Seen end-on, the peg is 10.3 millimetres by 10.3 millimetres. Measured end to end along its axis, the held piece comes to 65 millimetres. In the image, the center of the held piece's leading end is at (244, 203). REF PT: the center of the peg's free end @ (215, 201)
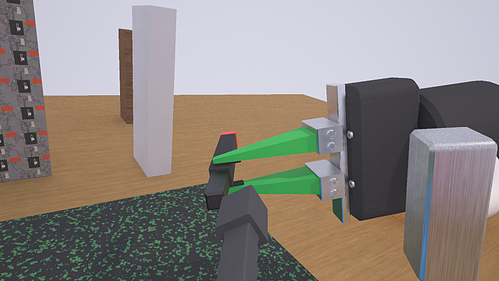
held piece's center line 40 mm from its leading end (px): (238, 265)
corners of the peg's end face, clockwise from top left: (206, 195), (221, 194), (223, 207), (209, 209)
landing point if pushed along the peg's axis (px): (245, 197)
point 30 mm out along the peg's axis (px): (207, 232)
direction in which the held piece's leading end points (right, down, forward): [0.05, -0.40, 0.92]
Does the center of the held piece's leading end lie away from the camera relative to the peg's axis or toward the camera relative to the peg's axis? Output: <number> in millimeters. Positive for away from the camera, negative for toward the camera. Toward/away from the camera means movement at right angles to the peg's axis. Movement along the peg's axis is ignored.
-4.7
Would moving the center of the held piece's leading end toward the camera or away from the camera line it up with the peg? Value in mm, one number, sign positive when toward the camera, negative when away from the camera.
-4.7
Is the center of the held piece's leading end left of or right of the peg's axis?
right
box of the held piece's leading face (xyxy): [221, 183, 268, 222]
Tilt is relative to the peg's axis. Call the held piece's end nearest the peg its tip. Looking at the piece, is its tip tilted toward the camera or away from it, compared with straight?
toward
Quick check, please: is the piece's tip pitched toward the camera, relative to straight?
Yes
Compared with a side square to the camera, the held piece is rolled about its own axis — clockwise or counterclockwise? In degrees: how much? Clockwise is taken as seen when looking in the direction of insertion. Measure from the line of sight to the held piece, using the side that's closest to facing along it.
counterclockwise, 35°
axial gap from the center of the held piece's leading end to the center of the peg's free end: 7.8 mm
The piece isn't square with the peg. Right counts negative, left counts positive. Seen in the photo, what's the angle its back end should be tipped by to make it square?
-2°
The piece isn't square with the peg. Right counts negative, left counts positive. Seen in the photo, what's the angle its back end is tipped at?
2°
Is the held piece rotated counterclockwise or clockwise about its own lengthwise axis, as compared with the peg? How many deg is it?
counterclockwise, 22°
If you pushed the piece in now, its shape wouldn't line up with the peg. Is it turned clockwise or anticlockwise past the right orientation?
It's turned anticlockwise past it.
